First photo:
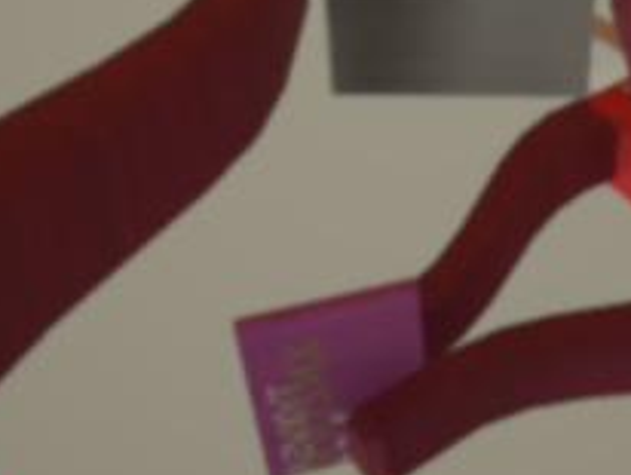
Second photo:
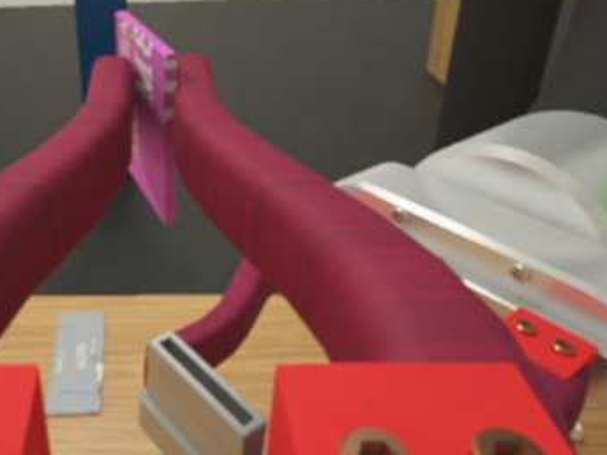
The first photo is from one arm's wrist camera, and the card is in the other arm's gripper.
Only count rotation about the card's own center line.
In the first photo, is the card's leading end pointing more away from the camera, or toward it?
Toward
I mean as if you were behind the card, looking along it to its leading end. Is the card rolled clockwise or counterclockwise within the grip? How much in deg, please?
Counterclockwise, 20 degrees
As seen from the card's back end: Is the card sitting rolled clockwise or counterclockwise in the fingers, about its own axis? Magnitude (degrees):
Counterclockwise, 20 degrees
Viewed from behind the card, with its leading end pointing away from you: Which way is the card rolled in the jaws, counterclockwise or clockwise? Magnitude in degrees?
Counterclockwise, 20 degrees
